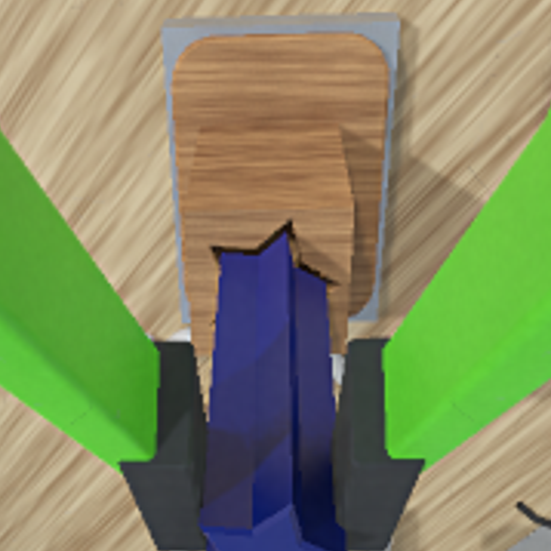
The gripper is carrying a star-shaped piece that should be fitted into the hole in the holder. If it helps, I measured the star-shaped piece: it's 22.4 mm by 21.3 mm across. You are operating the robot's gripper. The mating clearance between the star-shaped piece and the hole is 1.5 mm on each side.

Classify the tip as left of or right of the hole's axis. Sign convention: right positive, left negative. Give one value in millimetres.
0
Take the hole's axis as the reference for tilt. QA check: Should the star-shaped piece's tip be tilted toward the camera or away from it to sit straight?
The tip should be tilted 5° away from the camera.
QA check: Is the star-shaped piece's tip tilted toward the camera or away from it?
The tip is tilted 5° toward the camera.
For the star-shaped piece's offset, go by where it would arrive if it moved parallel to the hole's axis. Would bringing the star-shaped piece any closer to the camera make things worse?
Yes
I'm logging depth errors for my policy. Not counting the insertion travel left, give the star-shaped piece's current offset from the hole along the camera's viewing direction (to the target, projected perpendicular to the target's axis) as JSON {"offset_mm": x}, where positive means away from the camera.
{"offset_mm": -1}
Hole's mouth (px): (268, 286)
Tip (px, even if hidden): (268, 281)
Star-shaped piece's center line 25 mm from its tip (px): (268, 348)
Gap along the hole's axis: 1 mm
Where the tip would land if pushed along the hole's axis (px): (268, 279)
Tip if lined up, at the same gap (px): (268, 288)
